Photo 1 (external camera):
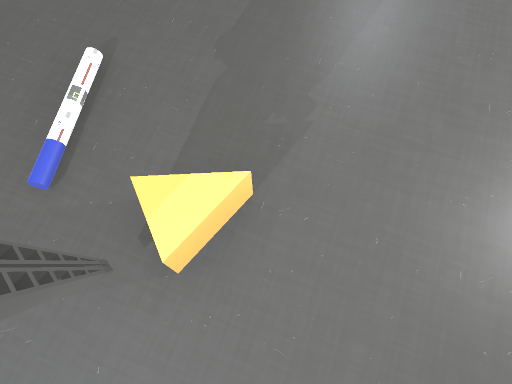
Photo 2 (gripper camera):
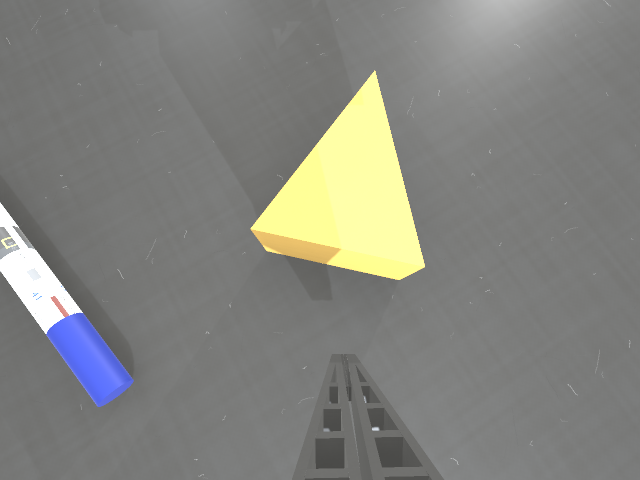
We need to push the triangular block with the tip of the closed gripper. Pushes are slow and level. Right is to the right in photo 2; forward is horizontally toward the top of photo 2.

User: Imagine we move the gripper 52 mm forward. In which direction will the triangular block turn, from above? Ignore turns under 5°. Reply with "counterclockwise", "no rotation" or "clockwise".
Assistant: no rotation
